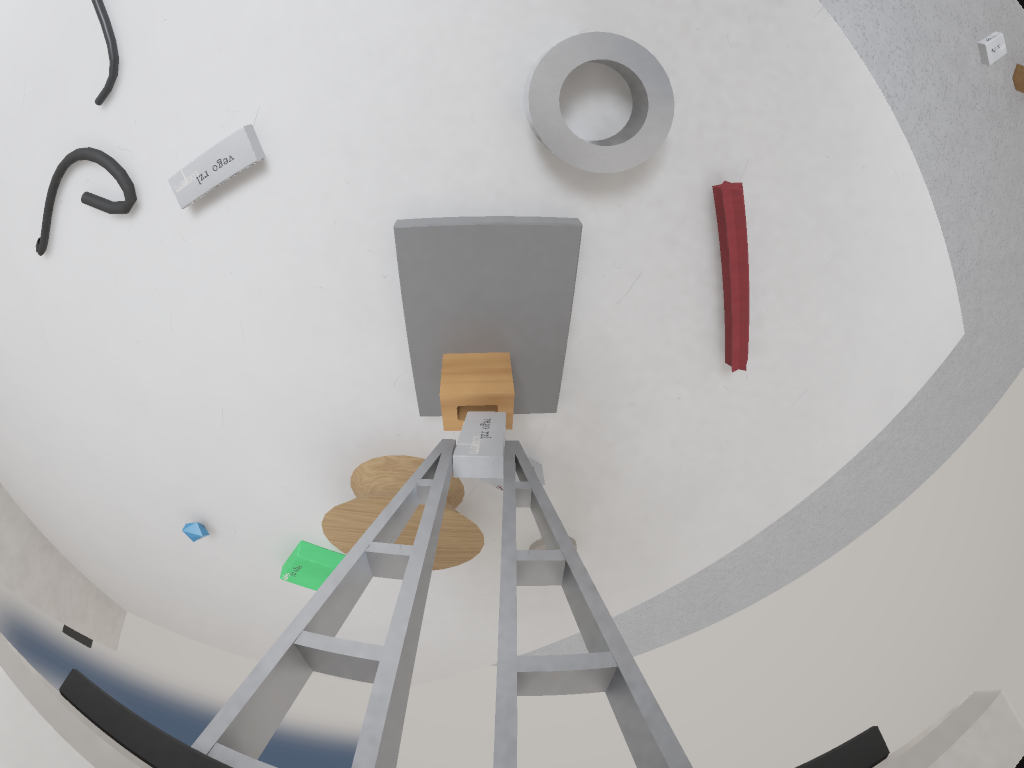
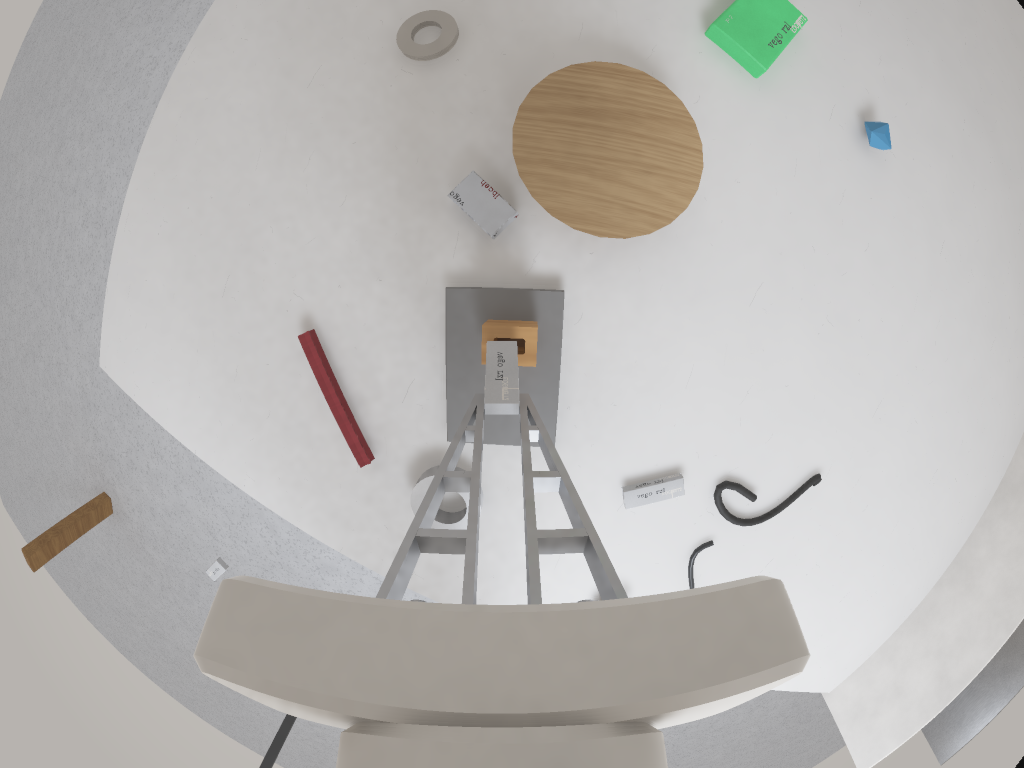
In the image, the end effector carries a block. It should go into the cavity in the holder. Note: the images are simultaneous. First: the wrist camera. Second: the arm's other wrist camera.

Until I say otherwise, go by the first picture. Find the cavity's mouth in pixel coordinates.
(477, 412)
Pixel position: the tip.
(486, 420)
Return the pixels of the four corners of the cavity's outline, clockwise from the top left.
(456, 405), (498, 404), (497, 419), (457, 420)
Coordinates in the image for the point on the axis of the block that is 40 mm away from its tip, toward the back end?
(478, 467)
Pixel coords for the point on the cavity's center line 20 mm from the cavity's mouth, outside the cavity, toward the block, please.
(478, 455)
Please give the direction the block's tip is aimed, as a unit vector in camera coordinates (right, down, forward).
[0.02, -0.23, 0.97]
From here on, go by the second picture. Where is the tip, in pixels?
(501, 346)
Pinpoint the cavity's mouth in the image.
(509, 346)
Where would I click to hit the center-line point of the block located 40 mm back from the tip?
(501, 409)
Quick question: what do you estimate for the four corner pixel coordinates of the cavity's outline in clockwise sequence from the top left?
(493, 337), (525, 338), (524, 354), (493, 353)
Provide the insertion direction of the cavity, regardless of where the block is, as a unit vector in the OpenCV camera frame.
[0.08, -0.27, 0.96]
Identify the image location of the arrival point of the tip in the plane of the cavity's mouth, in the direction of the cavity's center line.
(502, 345)
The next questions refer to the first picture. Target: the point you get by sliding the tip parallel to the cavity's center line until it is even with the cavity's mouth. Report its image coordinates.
(486, 413)
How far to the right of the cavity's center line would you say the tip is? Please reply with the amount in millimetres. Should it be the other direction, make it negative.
3.2
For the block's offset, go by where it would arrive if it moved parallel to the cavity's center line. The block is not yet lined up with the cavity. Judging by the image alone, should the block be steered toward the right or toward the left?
Toward the left
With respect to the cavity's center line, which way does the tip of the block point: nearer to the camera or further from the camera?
further
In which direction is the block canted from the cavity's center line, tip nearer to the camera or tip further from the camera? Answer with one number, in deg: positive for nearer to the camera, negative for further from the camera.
-28
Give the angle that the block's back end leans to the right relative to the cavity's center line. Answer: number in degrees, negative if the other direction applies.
-5
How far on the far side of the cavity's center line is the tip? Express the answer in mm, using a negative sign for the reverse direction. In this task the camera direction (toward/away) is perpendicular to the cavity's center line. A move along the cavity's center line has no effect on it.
0.5
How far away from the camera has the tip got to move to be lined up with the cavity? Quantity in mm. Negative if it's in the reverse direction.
-0.5
